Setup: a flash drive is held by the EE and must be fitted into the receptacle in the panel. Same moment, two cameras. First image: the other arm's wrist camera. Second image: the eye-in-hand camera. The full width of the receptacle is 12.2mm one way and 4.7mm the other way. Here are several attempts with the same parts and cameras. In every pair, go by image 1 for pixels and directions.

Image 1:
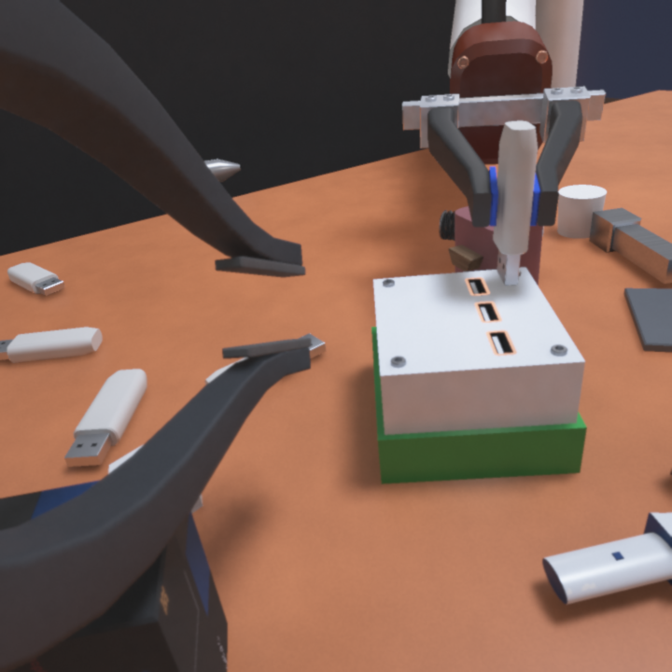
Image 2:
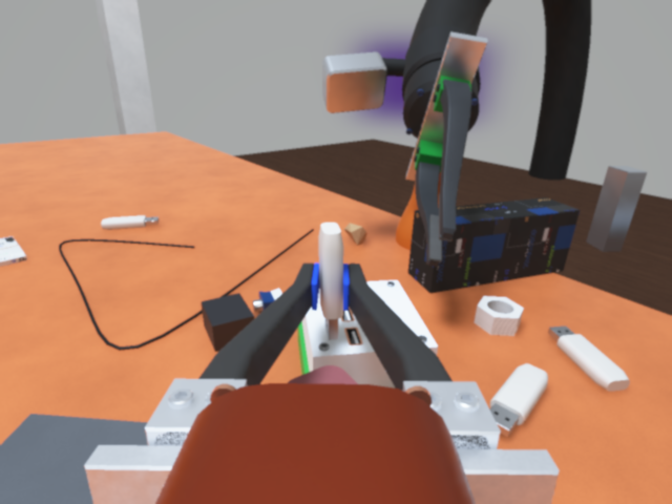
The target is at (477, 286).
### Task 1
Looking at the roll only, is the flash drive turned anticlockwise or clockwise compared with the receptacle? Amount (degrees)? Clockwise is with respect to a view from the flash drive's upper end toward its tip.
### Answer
Anticlockwise, 1 degree
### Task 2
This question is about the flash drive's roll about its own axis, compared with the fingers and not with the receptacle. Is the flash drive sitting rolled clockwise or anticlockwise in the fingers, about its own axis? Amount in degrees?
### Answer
Anticlockwise, 10 degrees
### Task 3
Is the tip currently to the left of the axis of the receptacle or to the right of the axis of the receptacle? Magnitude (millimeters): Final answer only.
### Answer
Right, 10.1 mm
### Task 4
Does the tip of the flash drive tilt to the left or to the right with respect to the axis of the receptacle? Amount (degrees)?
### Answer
Left, 1 degree
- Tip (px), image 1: (507, 278)

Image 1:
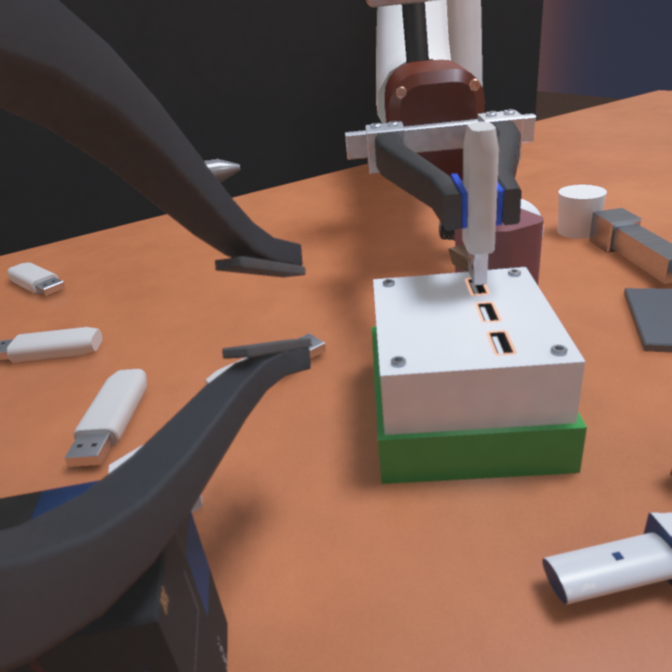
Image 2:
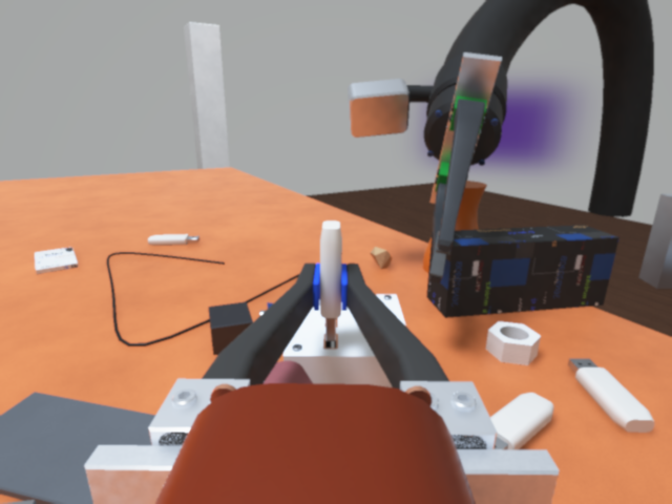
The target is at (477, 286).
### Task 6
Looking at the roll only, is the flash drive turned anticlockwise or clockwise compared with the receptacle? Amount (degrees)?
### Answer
0 degrees
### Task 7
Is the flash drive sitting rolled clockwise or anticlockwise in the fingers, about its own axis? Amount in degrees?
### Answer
0 degrees
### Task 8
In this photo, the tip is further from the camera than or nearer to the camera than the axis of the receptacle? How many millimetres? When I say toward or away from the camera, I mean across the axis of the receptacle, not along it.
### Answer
0.0 mm
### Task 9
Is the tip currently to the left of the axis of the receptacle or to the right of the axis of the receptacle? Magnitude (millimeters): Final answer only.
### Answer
0.0 mm
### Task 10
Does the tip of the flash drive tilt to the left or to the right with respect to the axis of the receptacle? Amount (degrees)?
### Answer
0 degrees
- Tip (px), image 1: (477, 277)

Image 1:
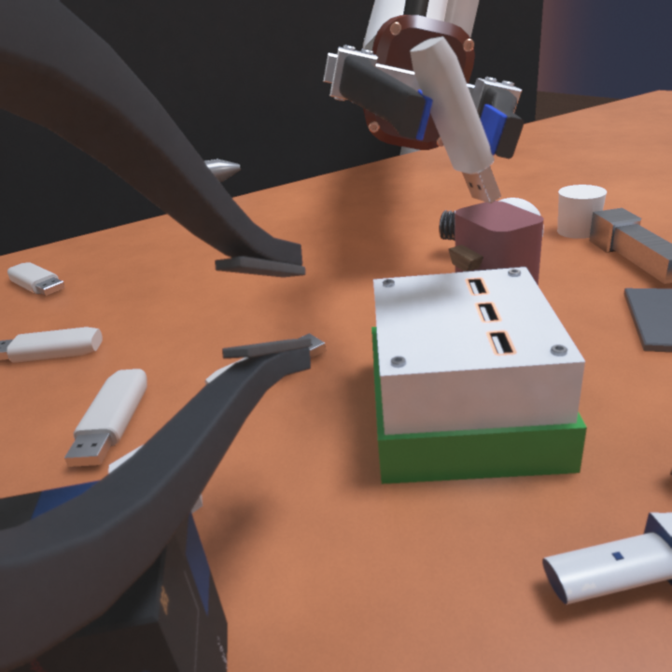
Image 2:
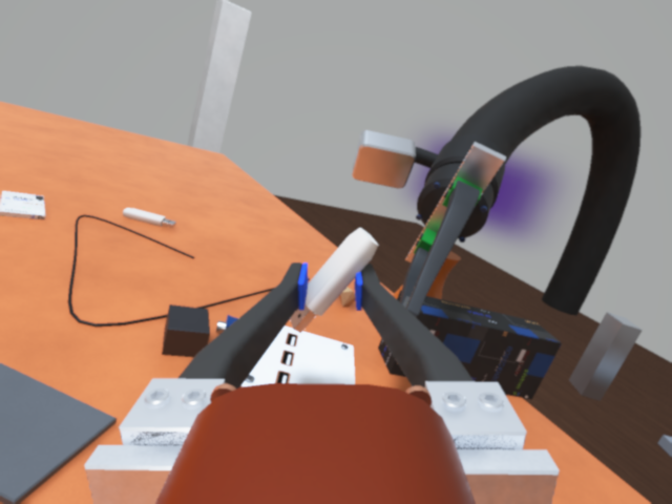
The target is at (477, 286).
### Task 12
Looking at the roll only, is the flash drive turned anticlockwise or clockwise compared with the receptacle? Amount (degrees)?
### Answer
Anticlockwise, 21 degrees
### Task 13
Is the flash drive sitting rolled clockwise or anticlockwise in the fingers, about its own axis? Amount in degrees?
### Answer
Anticlockwise, 22 degrees
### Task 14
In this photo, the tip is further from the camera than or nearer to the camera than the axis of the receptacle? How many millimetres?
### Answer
Further, 3.0 mm
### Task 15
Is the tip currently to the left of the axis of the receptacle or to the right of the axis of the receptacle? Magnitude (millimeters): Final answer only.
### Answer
Right, 2.3 mm
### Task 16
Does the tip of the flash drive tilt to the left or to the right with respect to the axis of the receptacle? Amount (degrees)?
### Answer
Right, 21 degrees
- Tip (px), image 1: (486, 197)

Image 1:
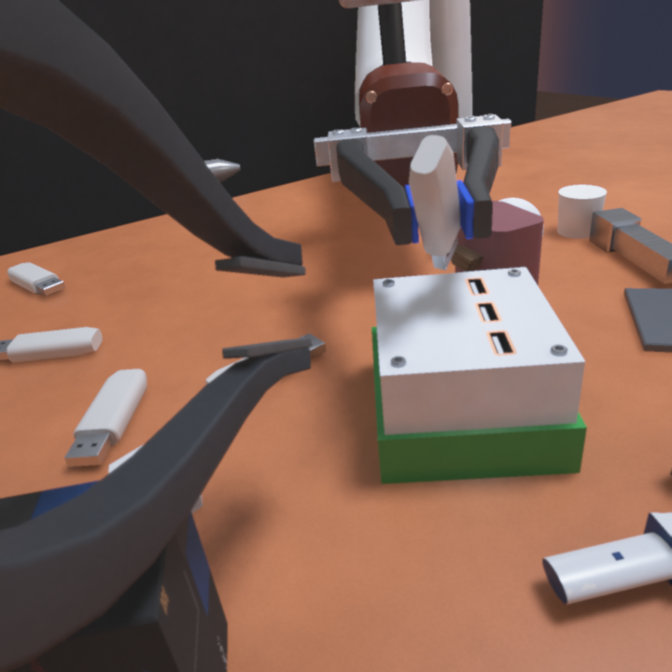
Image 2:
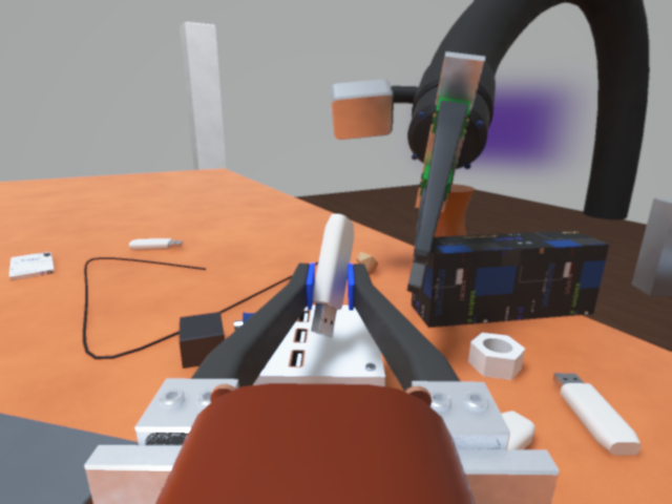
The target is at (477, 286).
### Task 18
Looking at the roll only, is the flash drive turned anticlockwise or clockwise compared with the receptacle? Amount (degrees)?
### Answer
Clockwise, 31 degrees
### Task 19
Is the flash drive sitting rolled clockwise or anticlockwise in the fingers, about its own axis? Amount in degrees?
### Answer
Clockwise, 28 degrees
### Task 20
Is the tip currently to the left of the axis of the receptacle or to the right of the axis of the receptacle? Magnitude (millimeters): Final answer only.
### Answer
Left, 10.8 mm
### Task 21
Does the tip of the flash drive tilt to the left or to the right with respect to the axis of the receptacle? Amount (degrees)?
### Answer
Right, 4 degrees
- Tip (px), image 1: (446, 255)

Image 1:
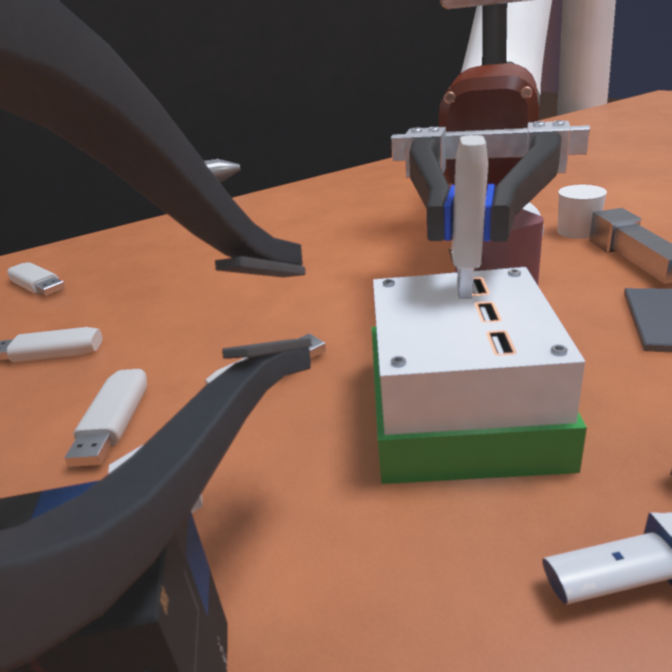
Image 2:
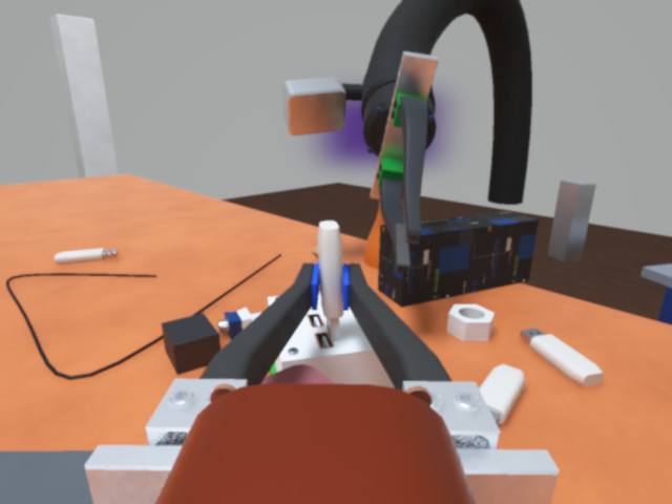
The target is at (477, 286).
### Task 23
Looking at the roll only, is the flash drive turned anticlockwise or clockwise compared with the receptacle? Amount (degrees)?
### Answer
Clockwise, 5 degrees
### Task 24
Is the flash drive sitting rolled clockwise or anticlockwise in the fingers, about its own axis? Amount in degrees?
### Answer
Anticlockwise, 9 degrees
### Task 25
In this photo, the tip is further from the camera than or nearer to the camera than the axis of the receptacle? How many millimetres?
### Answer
Nearer, 4.4 mm
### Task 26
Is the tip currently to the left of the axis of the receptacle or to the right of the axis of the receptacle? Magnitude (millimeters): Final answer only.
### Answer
Left, 4.4 mm
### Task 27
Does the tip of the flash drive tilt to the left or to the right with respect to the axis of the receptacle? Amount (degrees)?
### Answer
Left, 2 degrees
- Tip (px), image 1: (464, 291)

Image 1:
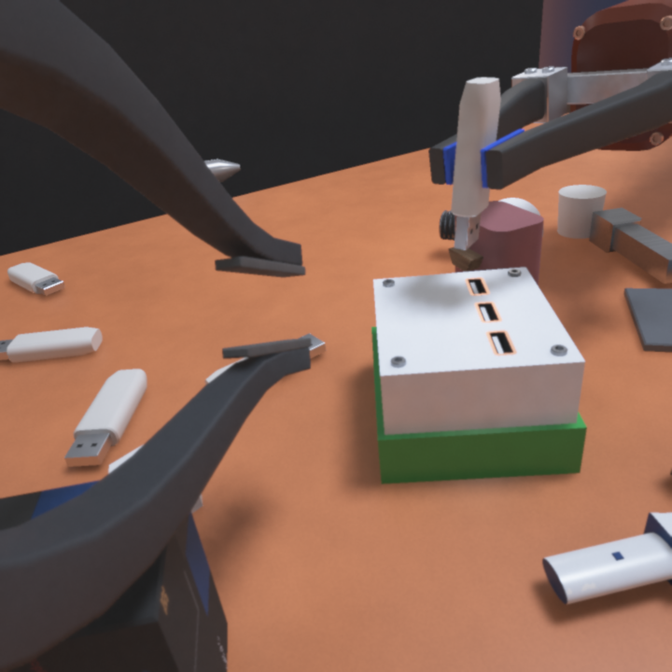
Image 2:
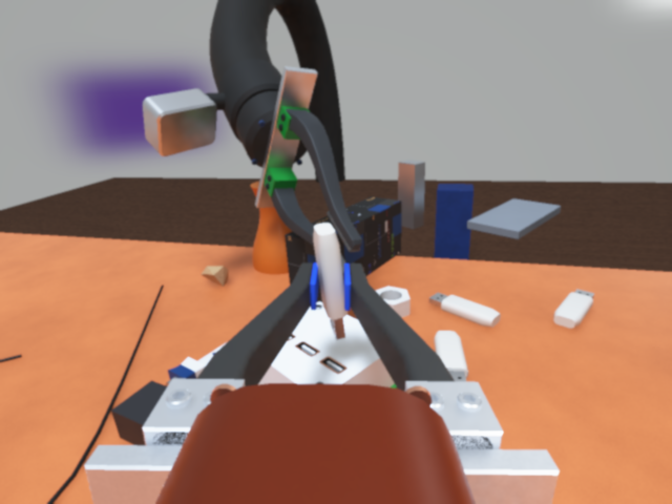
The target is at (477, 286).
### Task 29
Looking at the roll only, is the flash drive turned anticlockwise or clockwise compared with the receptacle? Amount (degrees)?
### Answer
Clockwise, 30 degrees
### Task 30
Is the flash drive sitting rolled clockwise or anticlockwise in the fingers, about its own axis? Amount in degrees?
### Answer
Anticlockwise, 14 degrees
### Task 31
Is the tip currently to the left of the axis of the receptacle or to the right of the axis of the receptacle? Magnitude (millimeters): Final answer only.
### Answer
Left, 4.0 mm
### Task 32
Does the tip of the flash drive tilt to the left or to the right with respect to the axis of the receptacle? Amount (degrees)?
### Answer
Left, 5 degrees
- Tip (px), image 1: (466, 243)
